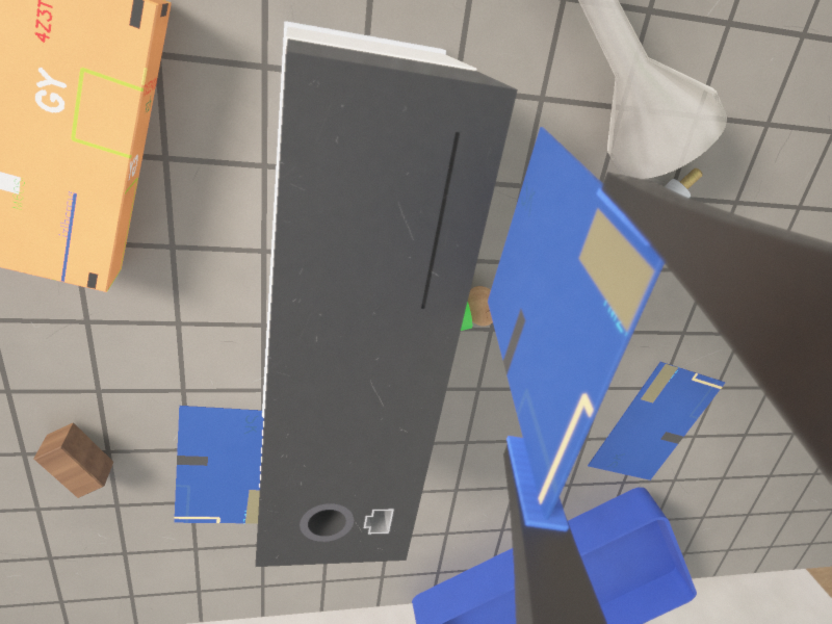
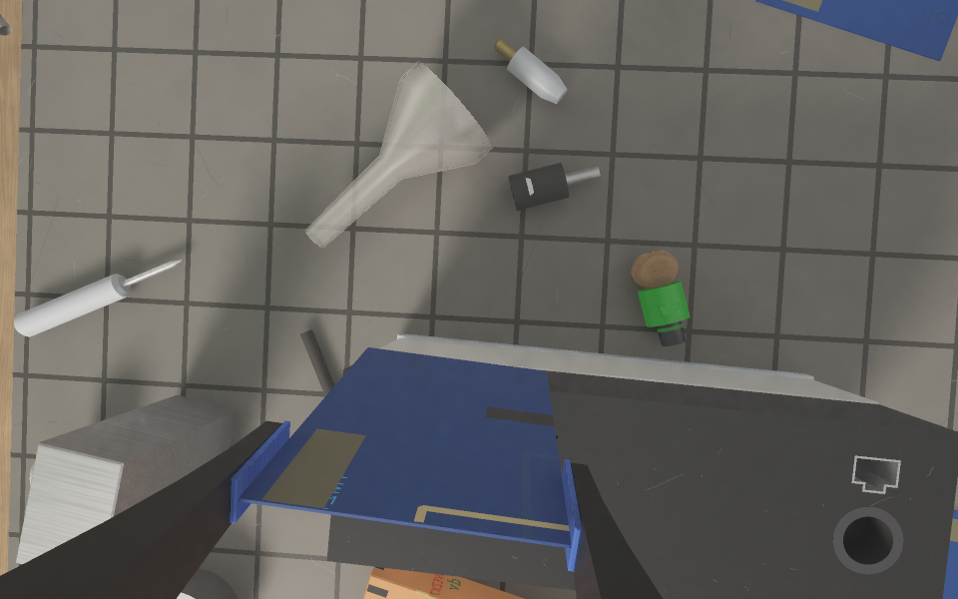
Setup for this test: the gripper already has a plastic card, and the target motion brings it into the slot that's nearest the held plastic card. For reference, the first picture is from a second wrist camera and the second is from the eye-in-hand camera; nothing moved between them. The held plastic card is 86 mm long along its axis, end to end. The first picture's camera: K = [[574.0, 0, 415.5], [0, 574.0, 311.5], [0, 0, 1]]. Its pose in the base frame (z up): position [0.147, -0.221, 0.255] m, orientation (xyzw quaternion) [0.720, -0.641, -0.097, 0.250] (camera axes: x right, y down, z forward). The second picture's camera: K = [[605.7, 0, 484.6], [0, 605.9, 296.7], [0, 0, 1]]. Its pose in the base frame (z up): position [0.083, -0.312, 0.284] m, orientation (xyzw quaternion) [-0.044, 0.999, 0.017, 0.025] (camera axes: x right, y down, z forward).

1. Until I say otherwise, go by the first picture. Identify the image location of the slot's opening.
(439, 227)

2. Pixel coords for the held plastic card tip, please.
(513, 220)

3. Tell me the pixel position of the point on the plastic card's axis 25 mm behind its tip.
(529, 254)

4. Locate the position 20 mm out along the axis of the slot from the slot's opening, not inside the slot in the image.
(455, 254)

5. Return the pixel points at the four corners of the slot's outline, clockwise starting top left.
(454, 135), (459, 136), (425, 306), (421, 305)

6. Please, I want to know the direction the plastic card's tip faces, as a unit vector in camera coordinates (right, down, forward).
[-0.01, -0.48, 0.88]

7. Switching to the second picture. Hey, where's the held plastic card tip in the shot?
(456, 360)

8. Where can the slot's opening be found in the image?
(468, 428)

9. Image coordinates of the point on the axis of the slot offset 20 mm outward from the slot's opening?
(462, 446)

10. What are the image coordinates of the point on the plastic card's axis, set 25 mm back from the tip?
(447, 389)

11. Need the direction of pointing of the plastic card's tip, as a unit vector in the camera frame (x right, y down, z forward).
[0.05, -0.20, 0.98]

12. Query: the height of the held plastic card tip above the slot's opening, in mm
3.0

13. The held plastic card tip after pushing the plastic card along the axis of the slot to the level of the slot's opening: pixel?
(457, 358)

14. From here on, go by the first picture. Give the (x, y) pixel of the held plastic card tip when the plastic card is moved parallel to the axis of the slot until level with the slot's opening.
(509, 217)

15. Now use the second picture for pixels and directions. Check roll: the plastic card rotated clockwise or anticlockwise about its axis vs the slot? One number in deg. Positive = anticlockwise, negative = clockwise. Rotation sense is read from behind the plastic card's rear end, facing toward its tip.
-2.1

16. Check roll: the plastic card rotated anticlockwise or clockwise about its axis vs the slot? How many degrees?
2.1° clockwise

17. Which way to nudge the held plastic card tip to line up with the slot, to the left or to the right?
Right

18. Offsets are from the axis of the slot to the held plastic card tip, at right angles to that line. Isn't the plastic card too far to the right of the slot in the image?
No

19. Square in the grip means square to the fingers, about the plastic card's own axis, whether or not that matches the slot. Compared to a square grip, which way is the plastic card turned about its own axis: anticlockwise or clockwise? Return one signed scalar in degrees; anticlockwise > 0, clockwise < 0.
0.0

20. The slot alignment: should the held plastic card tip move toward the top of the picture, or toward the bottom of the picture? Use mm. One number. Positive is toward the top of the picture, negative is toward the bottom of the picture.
-21.2

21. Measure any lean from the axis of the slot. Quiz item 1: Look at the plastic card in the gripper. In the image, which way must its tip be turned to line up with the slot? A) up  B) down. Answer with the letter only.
B

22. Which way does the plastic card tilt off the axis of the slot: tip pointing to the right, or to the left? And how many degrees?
0.2° right

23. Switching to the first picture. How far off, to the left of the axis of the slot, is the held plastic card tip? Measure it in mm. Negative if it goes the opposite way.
-21.4

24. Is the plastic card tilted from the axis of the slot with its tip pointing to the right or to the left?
Right

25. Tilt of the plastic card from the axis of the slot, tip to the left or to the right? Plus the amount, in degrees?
9.8° right
